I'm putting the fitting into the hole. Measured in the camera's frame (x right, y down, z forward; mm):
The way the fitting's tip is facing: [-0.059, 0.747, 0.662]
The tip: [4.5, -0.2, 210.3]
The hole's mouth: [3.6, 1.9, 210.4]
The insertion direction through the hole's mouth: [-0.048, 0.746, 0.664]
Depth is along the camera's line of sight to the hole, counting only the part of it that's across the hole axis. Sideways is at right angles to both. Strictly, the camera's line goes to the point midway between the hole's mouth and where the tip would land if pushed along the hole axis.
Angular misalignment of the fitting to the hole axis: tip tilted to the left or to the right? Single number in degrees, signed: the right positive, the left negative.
-1
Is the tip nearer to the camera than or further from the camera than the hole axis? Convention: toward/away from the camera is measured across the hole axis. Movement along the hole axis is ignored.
Further
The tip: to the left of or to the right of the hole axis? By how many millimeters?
0.7 mm right
